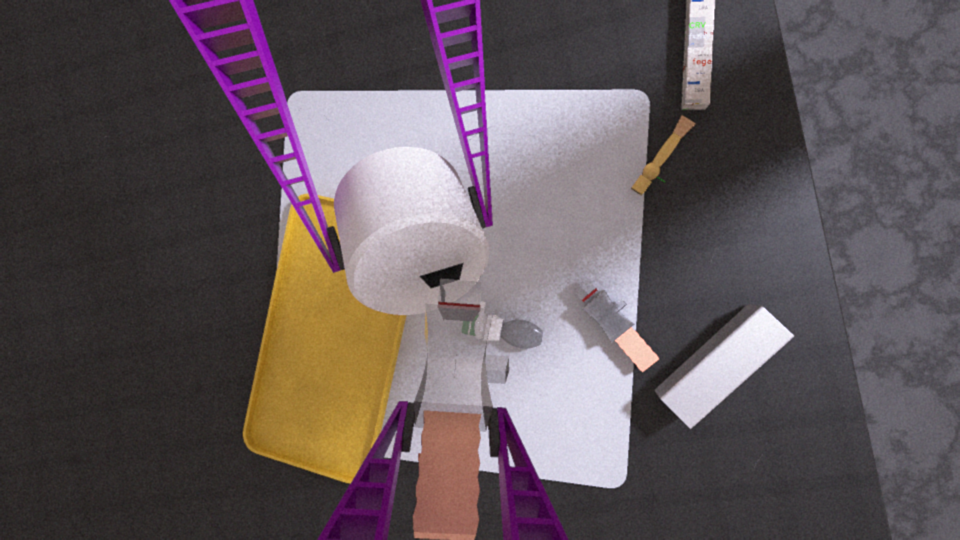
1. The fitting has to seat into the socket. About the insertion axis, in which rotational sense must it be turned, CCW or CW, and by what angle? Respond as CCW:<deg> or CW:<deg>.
CCW:11
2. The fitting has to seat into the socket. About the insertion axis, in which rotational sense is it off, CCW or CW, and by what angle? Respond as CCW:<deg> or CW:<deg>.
CW:11
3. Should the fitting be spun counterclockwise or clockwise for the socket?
Counterclockwise
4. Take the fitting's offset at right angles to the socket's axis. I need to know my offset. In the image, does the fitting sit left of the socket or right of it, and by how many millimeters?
Right of it, 5 mm
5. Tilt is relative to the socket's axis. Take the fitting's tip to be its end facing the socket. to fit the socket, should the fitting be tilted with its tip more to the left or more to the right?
left
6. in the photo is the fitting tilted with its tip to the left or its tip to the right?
right
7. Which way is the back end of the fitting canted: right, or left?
It's canted left.
